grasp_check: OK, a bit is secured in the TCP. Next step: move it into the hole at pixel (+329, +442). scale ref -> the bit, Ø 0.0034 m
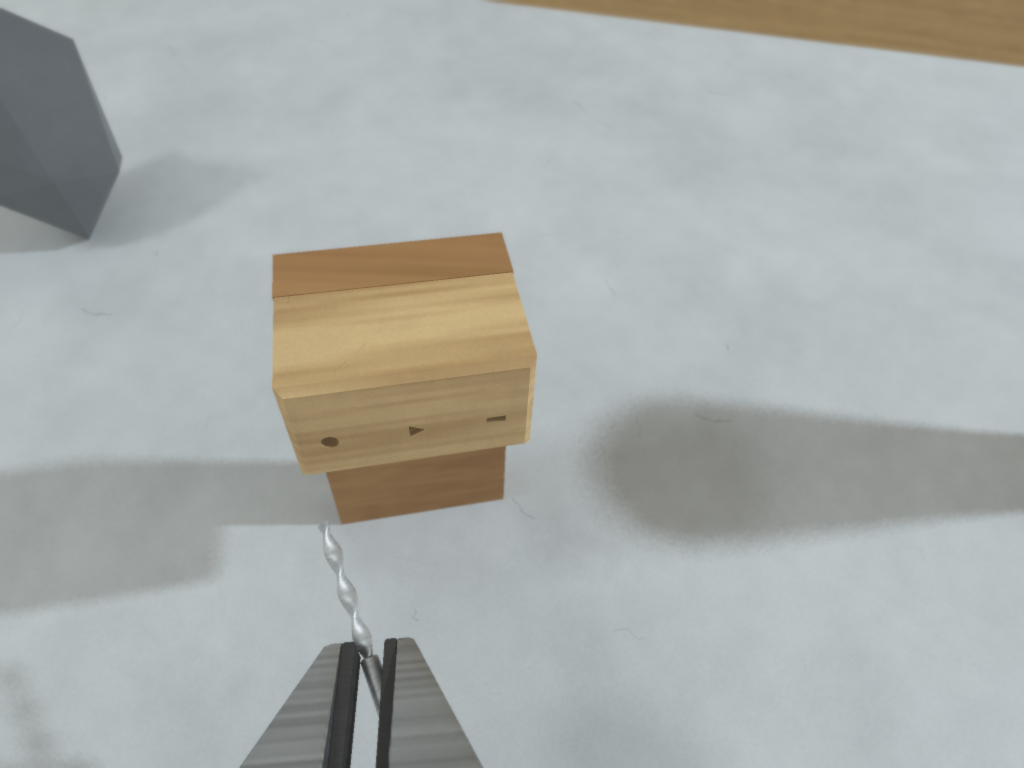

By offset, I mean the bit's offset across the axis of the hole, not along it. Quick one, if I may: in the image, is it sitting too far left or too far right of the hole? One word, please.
left
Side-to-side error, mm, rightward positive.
-1.8 mm
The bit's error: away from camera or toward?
Away from the camera.
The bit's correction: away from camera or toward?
Toward the camera.
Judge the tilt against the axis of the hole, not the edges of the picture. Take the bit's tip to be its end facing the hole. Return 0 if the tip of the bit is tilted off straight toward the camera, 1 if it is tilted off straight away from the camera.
0
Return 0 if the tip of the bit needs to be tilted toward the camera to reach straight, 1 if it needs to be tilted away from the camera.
1
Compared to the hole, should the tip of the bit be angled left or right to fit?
Right.
